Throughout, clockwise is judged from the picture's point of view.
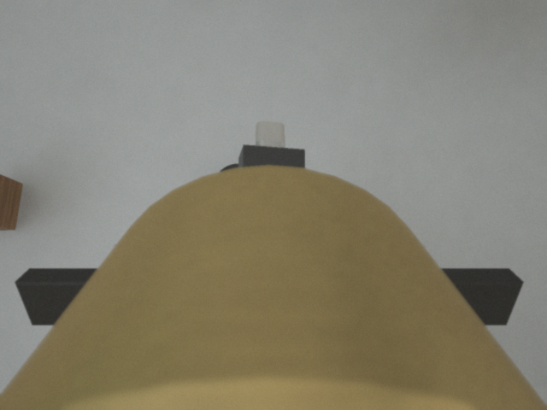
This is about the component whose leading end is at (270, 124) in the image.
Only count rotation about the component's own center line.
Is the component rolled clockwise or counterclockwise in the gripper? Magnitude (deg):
12 deg clockwise

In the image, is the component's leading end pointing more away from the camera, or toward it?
away
